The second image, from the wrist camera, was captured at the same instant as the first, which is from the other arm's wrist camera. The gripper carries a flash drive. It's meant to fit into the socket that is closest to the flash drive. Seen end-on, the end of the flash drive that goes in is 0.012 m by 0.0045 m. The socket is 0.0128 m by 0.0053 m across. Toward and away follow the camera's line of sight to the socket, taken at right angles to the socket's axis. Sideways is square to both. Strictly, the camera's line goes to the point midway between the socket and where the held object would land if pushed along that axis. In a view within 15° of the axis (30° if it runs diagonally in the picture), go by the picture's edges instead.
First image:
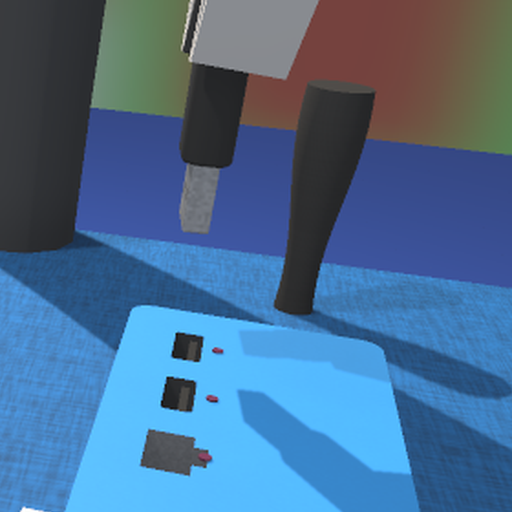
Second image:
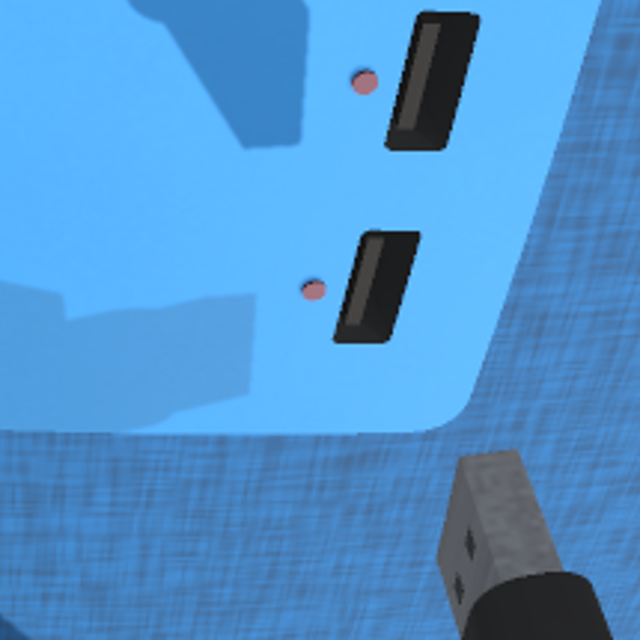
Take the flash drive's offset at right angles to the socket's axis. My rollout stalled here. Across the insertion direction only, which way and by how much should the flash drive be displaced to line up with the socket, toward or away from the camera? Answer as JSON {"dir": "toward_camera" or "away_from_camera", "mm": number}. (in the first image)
{"dir": "toward_camera", "mm": 1}
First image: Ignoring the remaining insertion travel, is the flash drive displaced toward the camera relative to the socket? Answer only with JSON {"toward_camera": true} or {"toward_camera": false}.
{"toward_camera": false}
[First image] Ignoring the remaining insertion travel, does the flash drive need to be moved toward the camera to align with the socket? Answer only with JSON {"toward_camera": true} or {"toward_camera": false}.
{"toward_camera": true}
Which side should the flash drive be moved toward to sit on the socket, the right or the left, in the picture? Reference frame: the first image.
right
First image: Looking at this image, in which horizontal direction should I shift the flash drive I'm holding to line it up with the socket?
To the right.
